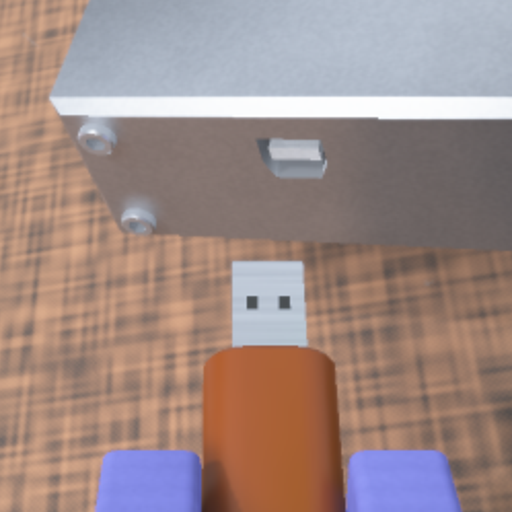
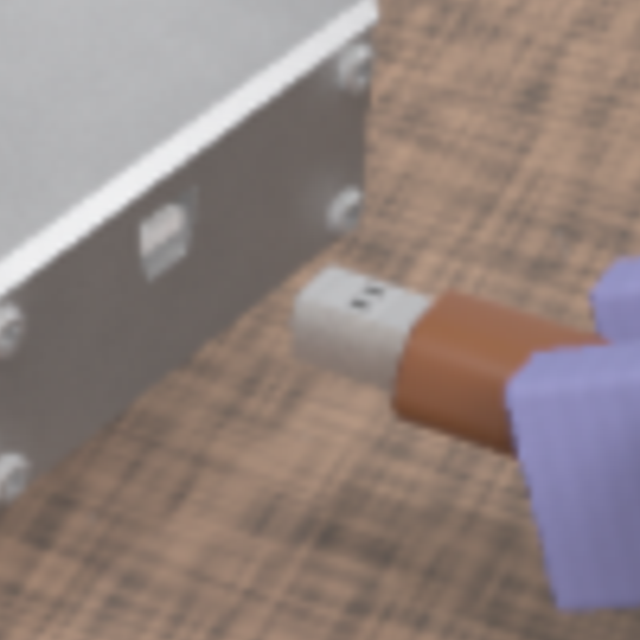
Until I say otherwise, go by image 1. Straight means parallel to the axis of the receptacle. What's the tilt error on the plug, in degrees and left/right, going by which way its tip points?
12° left
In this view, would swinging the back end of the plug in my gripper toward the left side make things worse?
No
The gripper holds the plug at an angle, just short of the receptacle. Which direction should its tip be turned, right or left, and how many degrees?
Right, 12 degrees
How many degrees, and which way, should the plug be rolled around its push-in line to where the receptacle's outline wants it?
14° counterclockwise.
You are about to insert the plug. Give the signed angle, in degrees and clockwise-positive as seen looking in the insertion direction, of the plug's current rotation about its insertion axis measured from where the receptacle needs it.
+14°
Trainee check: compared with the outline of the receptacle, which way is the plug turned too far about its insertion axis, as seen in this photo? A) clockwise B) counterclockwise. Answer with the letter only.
A
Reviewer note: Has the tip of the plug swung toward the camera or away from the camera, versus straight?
The tip has swung 3° away from the camera.
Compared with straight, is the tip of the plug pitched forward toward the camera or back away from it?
The tip is pitched back away from the camera.
